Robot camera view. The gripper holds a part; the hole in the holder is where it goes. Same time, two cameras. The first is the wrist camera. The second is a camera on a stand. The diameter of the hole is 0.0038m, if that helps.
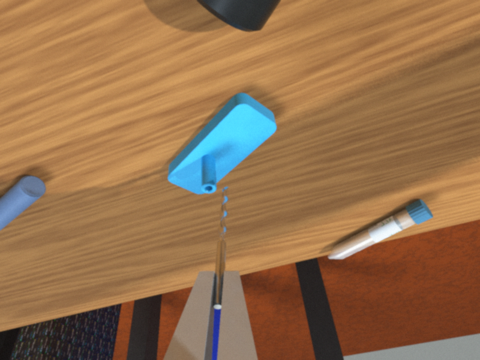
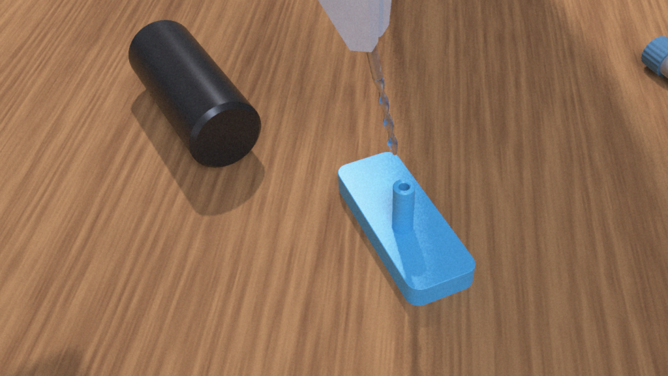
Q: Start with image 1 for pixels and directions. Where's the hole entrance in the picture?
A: (208, 189)
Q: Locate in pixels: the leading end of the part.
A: (225, 188)
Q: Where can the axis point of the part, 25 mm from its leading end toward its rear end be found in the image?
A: (222, 229)
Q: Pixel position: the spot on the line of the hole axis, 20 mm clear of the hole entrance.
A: (209, 222)
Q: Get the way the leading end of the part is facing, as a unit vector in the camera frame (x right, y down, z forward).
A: [0.01, -0.64, 0.77]
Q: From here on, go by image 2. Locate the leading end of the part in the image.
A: (394, 151)
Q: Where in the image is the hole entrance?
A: (404, 186)
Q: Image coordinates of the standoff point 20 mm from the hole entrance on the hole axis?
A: (405, 141)
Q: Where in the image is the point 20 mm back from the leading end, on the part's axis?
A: (384, 107)
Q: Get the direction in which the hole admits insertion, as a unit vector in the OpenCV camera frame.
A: [0.05, 0.71, 0.70]
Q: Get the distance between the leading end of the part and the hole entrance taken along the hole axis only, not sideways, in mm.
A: 6
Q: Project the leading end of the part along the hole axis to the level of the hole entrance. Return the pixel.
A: (394, 165)
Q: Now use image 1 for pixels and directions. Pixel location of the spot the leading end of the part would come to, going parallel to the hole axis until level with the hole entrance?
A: (224, 178)
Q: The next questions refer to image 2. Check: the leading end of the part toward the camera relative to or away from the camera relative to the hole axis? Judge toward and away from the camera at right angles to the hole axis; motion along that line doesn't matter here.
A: away
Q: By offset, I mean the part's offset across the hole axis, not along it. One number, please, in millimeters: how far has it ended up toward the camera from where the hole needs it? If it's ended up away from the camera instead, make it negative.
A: -10 mm
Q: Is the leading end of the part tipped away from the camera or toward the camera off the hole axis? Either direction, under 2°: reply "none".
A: none
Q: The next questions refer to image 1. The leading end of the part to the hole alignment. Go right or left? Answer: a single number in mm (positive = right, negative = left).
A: -8
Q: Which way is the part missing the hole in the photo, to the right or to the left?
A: It's missing it to the right.
